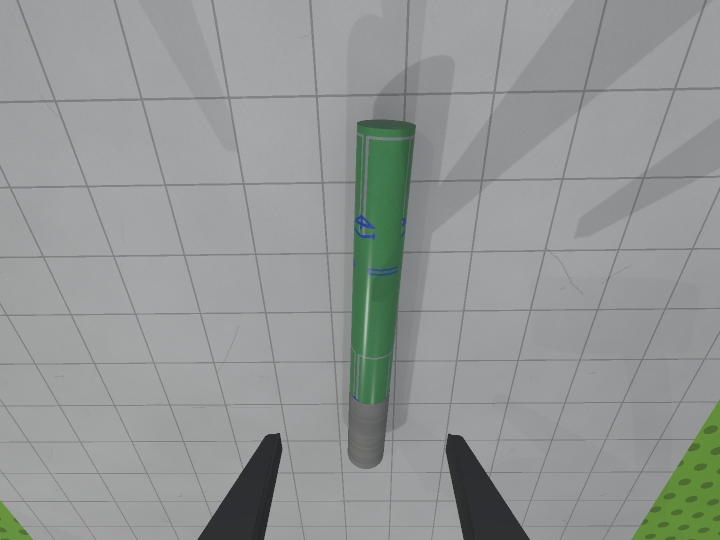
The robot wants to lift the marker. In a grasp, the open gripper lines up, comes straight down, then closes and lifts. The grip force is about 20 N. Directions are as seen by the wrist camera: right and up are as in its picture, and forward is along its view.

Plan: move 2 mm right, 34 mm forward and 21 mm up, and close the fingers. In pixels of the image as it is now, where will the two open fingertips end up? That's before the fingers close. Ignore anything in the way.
(304, 345) and (430, 345)

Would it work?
Yes

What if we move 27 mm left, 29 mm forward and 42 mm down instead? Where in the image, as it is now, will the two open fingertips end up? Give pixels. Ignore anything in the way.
(221, 523) and (352, 524)

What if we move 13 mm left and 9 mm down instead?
(234, 471) and (398, 472)
